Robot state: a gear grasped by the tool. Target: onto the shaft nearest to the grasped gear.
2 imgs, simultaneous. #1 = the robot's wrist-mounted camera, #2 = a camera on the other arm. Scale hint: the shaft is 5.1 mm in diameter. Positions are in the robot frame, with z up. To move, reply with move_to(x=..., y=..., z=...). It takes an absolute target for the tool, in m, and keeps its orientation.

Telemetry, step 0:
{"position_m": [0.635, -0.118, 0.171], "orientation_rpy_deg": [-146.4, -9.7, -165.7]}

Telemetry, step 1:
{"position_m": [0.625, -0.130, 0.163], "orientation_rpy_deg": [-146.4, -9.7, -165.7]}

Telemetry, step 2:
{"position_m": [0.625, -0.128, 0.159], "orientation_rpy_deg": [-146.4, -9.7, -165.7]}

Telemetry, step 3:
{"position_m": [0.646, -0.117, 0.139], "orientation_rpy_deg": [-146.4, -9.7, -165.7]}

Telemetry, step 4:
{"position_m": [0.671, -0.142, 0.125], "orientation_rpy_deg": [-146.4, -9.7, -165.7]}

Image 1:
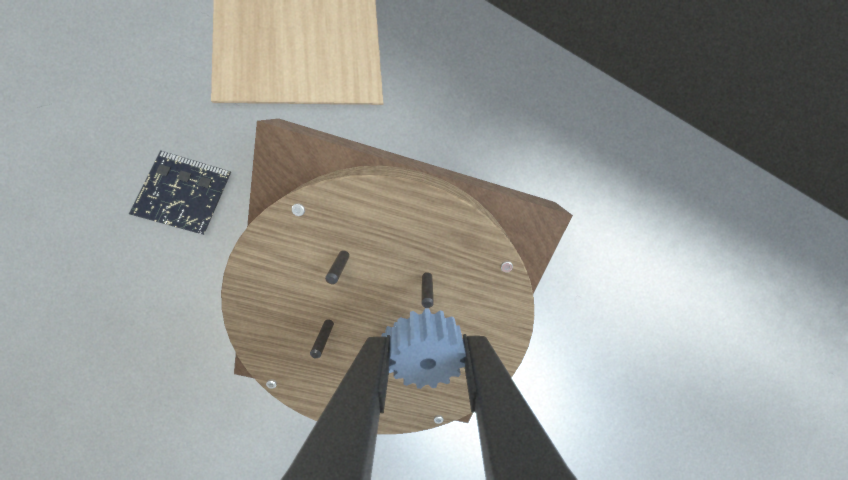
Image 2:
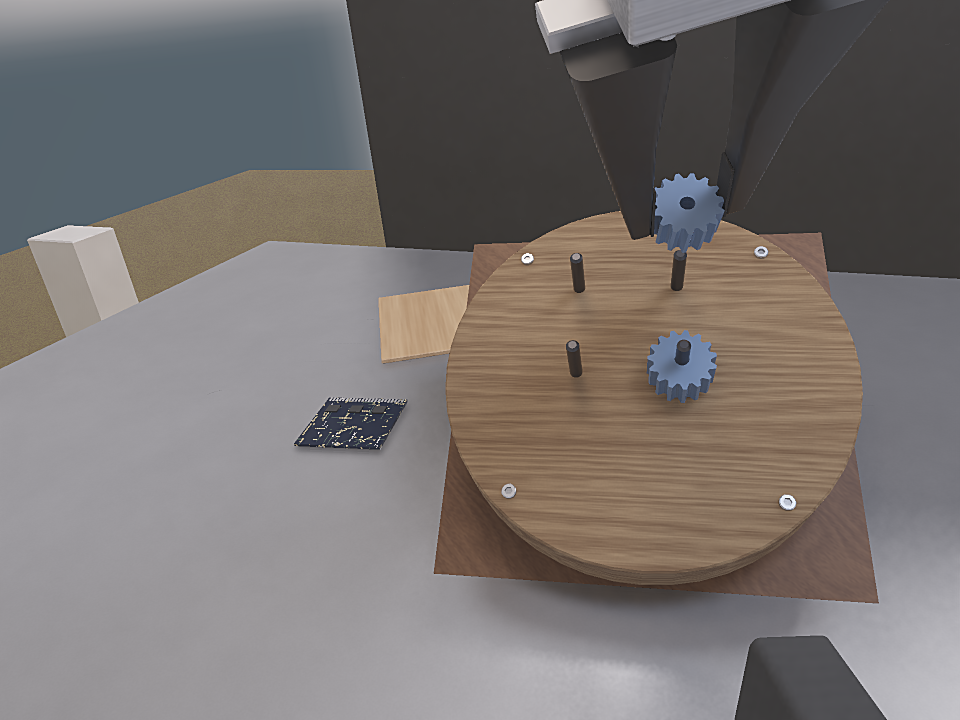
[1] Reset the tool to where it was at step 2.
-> move_to(x=0.625, y=-0.128, z=0.159)
